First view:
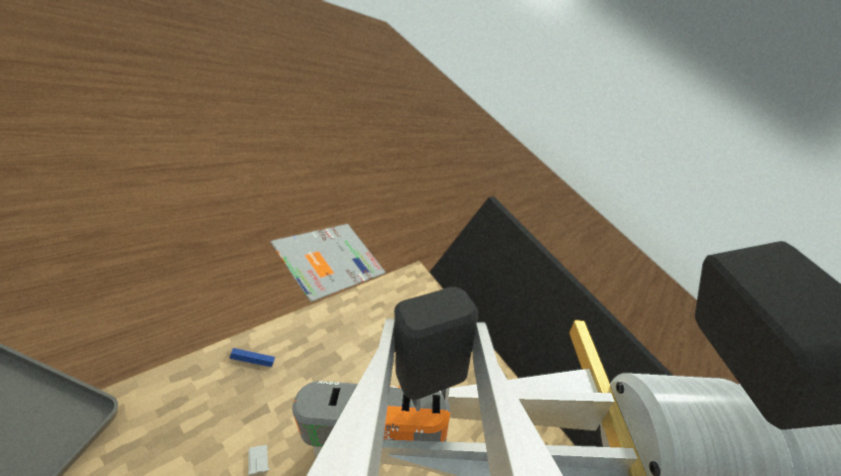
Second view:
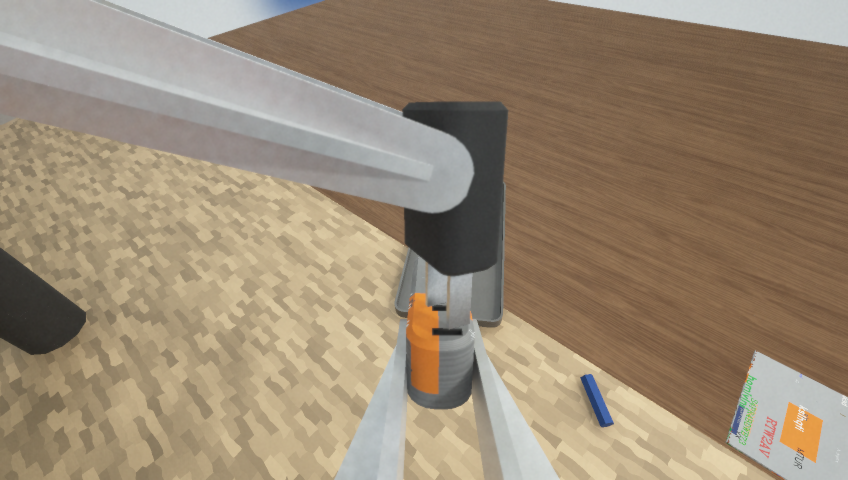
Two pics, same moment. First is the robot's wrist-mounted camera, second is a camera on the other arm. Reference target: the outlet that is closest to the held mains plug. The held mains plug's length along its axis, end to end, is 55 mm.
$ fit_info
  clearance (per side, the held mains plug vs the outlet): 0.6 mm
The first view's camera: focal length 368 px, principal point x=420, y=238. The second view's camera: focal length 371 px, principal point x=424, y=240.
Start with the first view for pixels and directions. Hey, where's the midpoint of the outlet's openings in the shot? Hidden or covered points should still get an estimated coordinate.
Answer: x=421, y=402
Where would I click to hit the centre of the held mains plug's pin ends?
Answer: x=429, y=399
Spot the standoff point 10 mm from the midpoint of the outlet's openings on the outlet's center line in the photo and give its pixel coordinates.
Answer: x=421, y=389
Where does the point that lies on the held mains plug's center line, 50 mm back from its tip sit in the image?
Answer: x=435, y=318
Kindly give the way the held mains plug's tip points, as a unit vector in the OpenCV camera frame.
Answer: [-0.03, 0.80, 0.59]
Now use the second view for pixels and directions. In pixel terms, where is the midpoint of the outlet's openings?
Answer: x=446, y=319
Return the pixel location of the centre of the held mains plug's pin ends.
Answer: x=446, y=314
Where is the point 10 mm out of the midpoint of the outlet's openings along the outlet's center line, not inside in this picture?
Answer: x=447, y=288
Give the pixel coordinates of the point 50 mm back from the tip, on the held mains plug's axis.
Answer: x=451, y=126
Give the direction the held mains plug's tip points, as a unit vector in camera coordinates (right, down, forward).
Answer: [0.00, 0.94, 0.34]
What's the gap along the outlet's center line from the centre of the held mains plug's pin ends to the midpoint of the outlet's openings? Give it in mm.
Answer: 3.6 mm
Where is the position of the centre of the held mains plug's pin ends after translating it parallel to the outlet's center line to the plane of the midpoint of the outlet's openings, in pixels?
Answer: x=446, y=325
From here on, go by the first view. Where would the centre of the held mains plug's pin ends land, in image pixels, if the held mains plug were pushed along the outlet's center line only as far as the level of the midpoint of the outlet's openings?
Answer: x=429, y=403
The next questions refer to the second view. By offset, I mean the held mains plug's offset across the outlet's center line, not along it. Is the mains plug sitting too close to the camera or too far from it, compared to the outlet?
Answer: Too close
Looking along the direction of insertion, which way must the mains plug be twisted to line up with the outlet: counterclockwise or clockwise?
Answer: clockwise
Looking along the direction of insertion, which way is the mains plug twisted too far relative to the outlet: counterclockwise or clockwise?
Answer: counterclockwise
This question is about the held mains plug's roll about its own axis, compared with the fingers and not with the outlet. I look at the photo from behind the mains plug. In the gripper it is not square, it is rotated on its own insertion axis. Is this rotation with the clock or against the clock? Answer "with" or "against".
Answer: against
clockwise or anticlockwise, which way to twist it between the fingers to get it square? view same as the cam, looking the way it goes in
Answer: clockwise
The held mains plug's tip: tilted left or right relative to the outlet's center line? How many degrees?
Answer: 0.0 degrees
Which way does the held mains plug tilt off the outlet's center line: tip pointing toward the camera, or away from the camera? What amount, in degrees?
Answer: 0.0 degrees
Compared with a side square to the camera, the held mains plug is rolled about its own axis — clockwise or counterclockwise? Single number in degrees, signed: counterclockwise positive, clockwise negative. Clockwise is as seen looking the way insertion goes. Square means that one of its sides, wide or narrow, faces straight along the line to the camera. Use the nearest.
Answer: 29.0
